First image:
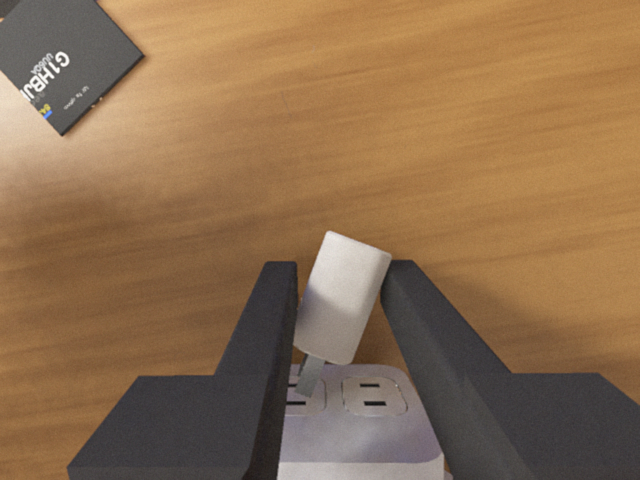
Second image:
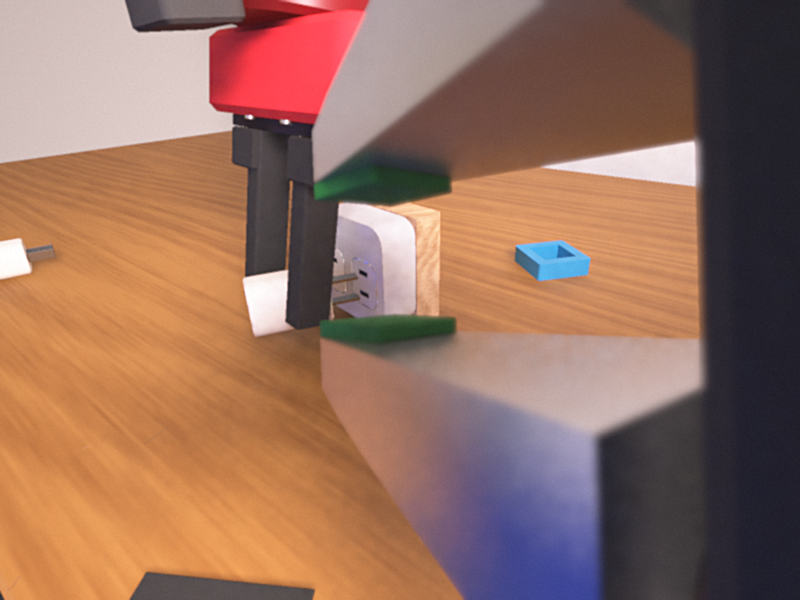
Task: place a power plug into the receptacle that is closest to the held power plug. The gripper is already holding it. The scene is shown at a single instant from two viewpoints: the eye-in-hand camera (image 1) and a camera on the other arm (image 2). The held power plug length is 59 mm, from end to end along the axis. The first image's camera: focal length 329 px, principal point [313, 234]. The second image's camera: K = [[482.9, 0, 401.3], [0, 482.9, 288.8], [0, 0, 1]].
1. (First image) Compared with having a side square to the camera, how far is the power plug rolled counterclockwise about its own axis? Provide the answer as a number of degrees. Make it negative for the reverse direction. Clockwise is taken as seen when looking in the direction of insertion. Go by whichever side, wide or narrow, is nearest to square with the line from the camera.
+7.8

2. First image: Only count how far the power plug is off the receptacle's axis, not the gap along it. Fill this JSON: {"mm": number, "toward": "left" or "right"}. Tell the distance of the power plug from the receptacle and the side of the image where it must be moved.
{"mm": 2.6, "toward": "left"}

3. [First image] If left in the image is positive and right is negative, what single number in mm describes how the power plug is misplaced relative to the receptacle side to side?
-2.6 mm
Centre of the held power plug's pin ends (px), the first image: [303, 386]
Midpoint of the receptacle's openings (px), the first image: [296, 393]
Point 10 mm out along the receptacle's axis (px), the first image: [295, 367]
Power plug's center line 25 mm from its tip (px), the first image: [326, 325]
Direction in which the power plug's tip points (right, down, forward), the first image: [-0.35, 0.94, 0.03]
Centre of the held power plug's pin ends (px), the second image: [358, 286]
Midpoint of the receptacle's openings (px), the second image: [363, 283]
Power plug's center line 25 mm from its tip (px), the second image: [313, 294]
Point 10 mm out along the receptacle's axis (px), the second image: [349, 289]
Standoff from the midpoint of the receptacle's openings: 2.2 mm
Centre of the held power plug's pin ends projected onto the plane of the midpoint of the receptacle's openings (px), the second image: [361, 285]
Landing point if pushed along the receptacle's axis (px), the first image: [303, 391]
